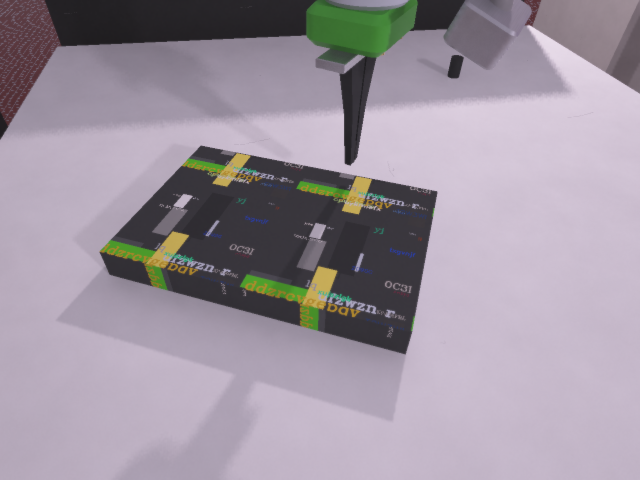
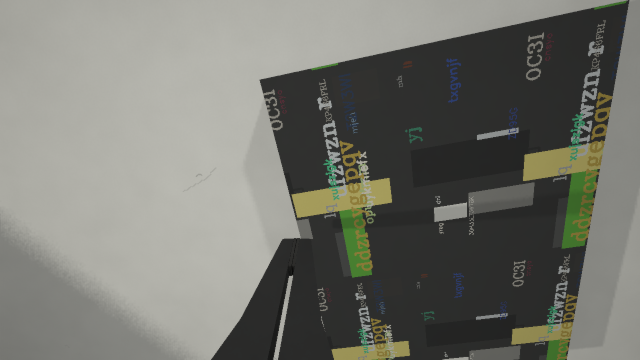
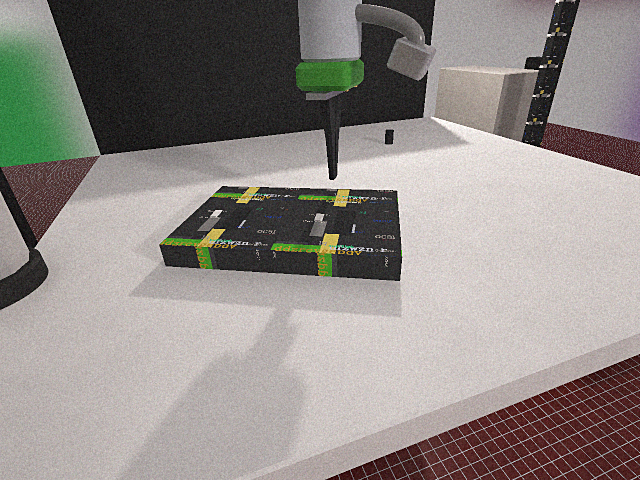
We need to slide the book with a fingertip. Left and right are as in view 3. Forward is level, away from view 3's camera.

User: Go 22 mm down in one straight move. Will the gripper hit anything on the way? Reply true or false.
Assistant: true
